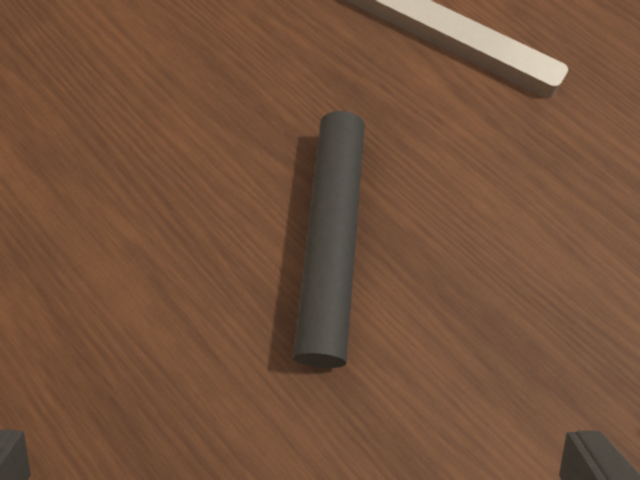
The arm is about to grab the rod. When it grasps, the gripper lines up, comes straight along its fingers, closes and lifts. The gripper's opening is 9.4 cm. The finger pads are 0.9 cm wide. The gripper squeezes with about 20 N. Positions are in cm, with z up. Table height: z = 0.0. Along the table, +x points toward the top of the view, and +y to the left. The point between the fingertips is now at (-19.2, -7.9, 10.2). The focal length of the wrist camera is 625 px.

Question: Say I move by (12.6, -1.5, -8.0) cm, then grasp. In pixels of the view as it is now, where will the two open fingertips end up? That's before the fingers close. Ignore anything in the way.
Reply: (217, 131) and (463, 135)

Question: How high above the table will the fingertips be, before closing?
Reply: 2.1 cm

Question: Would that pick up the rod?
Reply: No

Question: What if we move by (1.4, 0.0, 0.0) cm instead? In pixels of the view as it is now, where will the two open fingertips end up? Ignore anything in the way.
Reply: (43, 374) and (549, 377)

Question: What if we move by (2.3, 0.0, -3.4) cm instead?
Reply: (102, 367) and (493, 369)

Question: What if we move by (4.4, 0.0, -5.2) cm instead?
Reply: (132, 310) and (466, 312)

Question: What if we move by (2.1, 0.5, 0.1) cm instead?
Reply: (20, 334) and (517, 337)
